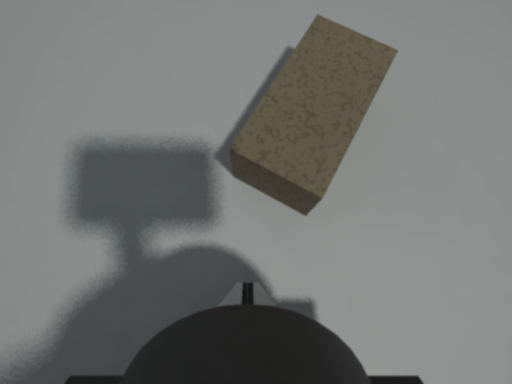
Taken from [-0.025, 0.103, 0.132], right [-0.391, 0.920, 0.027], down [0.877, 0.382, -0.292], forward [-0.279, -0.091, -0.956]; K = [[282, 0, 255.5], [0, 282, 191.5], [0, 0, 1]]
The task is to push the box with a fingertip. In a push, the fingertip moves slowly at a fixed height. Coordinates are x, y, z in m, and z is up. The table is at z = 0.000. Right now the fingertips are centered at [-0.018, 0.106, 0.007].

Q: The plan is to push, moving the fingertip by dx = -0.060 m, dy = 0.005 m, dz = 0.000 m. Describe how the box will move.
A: It slides, and turns counterclockwise by about 10° (seen from above).

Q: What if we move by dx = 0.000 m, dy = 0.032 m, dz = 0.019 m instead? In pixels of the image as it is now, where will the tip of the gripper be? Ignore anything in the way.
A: [333, 340]
